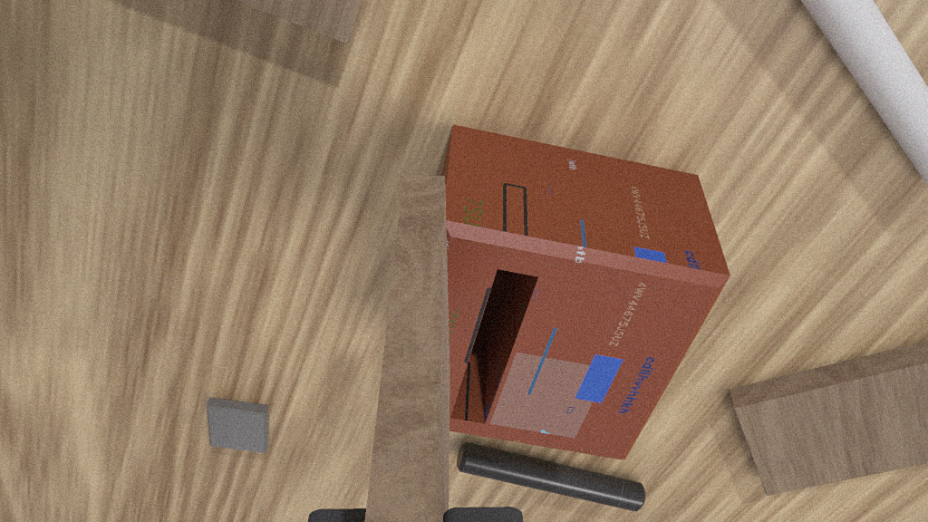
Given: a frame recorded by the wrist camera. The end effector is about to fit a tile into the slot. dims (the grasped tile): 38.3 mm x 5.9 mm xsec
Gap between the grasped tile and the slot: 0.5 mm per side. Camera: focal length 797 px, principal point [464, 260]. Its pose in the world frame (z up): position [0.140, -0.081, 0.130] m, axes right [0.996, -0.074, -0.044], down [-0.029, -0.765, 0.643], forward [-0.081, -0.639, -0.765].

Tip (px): [428, 283]
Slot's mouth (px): [490, 353]
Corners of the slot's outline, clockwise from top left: [497, 269], [538, 276], [485, 423], [450, 418]
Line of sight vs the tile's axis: 36.7 degrees
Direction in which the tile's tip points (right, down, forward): [-0.01, -0.57, 0.82]
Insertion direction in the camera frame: [0.04, -0.64, 0.76]
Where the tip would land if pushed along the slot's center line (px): [431, 257]
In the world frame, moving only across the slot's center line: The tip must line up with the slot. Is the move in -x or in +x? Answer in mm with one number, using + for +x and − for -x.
8.3
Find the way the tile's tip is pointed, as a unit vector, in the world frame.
[-0.06, -0.08, -0.99]
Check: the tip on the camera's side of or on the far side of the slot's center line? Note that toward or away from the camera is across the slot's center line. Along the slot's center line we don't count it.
Camera's side
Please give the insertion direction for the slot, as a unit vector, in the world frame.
[0.00, 0.00, -1.00]
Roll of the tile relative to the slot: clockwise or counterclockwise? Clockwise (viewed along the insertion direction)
Counterclockwise
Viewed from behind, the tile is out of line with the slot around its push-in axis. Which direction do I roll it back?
Clockwise
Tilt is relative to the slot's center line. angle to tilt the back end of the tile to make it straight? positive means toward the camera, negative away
-5.1°
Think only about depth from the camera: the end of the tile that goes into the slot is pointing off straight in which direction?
Away from the camera
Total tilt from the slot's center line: 5.8 degrees
